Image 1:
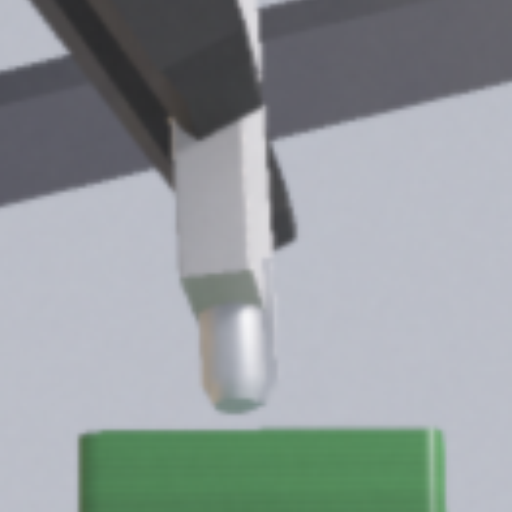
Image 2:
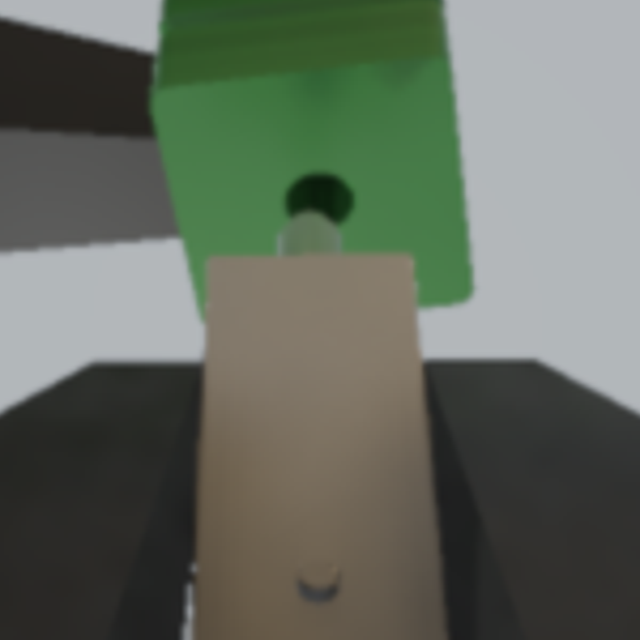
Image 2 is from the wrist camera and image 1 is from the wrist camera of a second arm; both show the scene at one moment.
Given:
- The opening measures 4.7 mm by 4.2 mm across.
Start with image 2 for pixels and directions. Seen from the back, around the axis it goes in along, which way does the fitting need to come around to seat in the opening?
Counterclockwise
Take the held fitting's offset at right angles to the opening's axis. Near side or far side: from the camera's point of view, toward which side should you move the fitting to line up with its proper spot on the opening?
Far side
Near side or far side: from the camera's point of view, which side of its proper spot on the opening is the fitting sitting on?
Near side
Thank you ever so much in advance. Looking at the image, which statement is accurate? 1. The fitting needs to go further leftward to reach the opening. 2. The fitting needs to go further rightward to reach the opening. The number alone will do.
2
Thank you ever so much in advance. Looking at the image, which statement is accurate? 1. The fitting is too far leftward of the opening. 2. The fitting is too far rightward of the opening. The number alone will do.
1
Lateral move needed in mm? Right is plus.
0.6 mm
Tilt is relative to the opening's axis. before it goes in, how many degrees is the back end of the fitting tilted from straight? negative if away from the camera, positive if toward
+3°
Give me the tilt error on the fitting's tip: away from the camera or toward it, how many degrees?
Away from the camera, 3°
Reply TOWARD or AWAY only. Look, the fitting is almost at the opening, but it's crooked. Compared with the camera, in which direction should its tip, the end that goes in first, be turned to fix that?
TOWARD
